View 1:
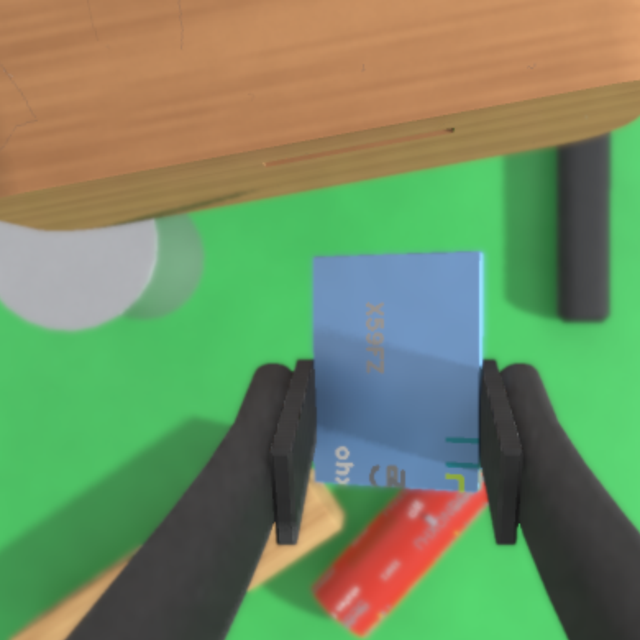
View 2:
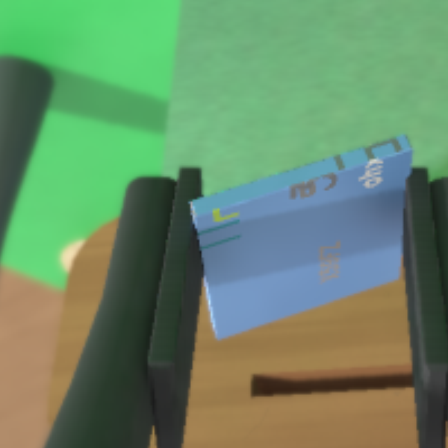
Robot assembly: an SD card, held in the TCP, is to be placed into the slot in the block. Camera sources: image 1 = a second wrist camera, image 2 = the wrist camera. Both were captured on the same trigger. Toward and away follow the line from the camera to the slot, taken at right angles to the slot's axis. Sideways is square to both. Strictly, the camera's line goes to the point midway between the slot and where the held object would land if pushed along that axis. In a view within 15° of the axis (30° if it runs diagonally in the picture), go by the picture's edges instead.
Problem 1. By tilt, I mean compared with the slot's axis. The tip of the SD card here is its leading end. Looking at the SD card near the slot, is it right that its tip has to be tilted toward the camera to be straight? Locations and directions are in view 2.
Yes
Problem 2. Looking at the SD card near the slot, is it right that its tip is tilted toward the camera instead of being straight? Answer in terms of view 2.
No
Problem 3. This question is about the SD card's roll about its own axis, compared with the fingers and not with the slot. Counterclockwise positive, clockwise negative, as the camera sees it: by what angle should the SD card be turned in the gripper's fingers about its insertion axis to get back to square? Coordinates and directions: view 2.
-20°
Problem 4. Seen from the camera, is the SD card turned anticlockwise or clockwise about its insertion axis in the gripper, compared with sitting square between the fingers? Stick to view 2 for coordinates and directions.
Anticlockwise
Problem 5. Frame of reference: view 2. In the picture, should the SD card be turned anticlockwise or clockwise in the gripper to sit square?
clockwise
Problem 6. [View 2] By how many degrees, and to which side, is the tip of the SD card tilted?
9° to the left
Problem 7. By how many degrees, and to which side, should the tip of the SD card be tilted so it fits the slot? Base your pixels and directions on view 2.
9° to the right
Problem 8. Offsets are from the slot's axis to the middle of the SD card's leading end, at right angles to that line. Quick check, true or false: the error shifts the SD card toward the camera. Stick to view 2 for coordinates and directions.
False
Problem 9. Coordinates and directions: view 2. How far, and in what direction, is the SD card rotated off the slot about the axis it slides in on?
20 degrees counterclockwise
